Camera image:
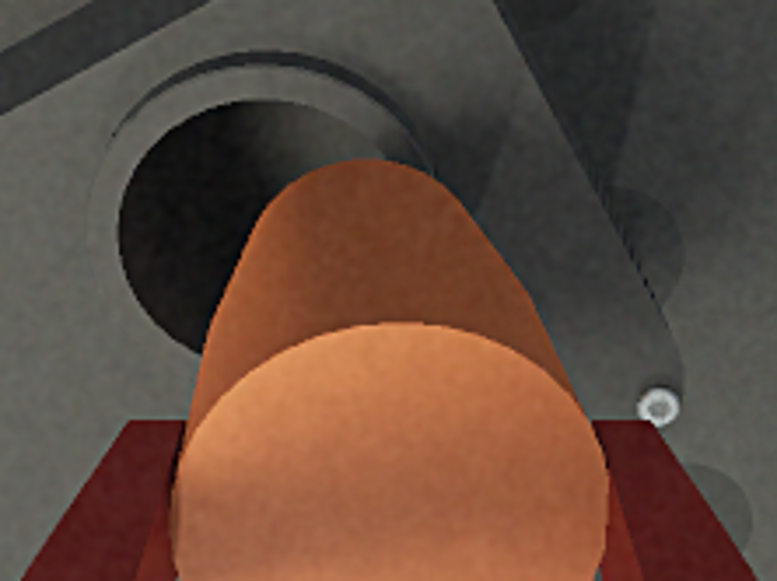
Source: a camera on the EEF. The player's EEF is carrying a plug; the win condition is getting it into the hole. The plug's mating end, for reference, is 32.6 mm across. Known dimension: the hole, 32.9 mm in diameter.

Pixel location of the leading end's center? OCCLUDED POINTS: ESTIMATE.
(364, 270)

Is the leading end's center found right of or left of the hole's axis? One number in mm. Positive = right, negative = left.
11

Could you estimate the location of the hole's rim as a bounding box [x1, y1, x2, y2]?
[118, 100, 411, 369]

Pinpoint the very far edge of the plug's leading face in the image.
(355, 375)

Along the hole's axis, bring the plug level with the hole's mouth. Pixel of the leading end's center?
(364, 260)

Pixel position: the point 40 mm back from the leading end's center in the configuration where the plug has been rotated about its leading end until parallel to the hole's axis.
(366, 482)

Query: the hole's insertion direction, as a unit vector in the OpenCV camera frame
[-0.03, -0.30, 0.95]

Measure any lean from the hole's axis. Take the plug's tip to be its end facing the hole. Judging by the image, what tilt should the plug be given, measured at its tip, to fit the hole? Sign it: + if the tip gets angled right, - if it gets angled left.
2°

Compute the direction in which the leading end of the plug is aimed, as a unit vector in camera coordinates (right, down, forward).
[-0.07, -0.30, 0.95]

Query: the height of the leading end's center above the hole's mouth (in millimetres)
3 mm

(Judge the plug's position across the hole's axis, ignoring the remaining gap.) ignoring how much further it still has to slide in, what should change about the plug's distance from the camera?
make it closer

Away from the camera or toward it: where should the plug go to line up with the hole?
Toward it

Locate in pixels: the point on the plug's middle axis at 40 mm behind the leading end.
(388, 482)

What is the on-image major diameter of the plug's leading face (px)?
237 px

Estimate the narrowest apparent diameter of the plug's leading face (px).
214 px
